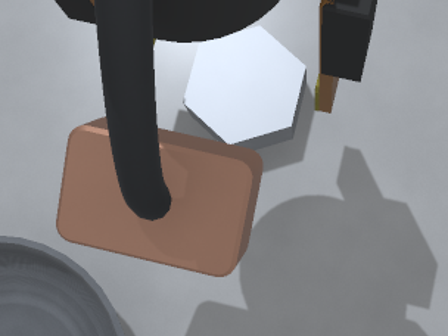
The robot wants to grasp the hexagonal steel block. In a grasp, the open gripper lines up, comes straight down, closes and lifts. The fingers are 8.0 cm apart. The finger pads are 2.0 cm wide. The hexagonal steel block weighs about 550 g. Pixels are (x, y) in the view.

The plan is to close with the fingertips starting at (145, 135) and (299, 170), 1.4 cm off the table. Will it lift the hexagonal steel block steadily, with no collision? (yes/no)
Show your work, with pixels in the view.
Way in: clear.
The fingers overlap it by 1.3 cm from their tips.
They meet a corner or a slope.
That's too steep for friction to hold.
Answer: no
